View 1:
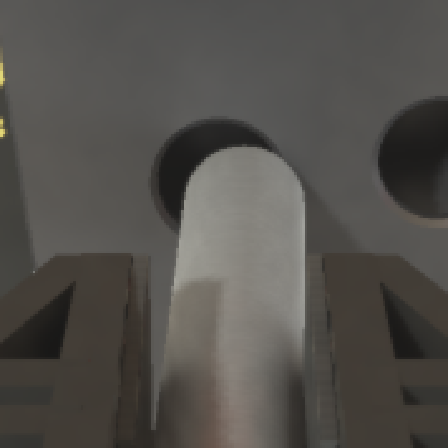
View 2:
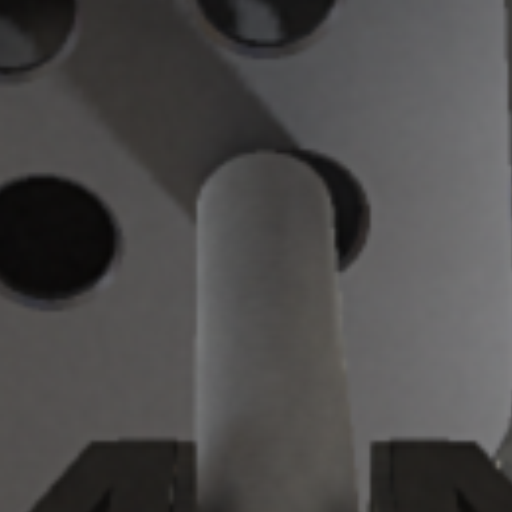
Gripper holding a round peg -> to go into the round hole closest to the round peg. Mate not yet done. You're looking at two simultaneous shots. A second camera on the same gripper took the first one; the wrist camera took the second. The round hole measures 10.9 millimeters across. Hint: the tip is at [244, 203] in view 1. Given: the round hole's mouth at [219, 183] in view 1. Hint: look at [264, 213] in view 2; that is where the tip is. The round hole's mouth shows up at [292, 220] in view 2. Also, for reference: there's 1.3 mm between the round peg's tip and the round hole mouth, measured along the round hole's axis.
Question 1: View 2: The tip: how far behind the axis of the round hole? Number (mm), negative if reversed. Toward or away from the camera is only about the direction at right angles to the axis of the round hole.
-1.3
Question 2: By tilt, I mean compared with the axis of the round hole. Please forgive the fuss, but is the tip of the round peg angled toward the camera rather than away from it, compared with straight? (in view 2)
Yes
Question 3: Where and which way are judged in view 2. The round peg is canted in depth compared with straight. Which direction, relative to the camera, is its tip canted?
Toward the camera
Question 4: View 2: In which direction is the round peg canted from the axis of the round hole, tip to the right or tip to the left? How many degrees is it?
left, 1.2°
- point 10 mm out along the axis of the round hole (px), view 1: [218, 228]
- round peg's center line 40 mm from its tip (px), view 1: [232, 403]
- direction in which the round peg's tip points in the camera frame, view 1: [0.03, -0.45, 0.89]
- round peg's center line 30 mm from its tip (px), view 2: [274, 443]
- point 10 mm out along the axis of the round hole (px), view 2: [294, 285]
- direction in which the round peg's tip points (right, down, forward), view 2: [-0.03, -0.65, 0.76]
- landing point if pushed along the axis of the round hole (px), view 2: [264, 205]
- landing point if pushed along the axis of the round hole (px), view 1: [244, 197]
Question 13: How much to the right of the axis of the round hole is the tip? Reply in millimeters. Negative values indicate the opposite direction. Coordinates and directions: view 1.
2.2
